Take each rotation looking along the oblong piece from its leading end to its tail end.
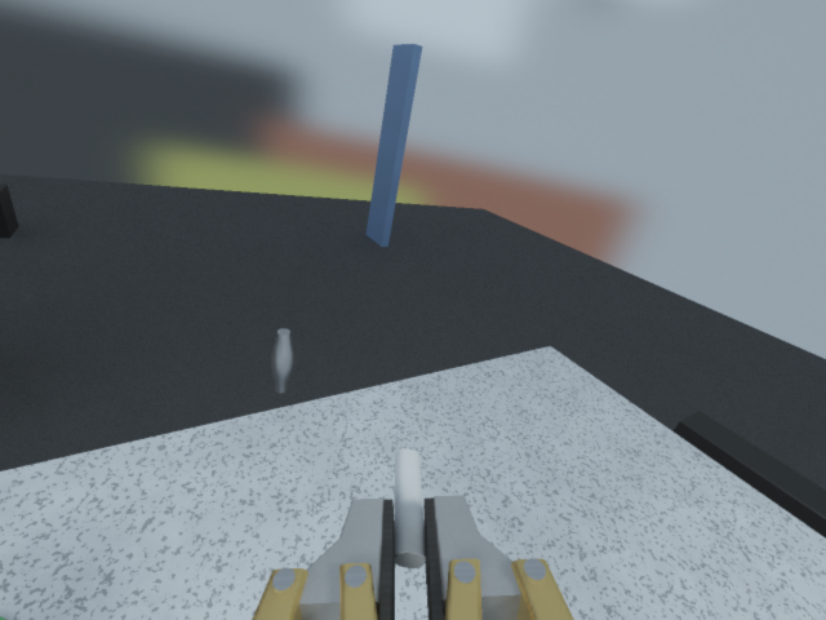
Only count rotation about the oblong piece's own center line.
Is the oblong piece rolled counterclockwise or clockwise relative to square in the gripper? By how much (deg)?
counterclockwise, 19°
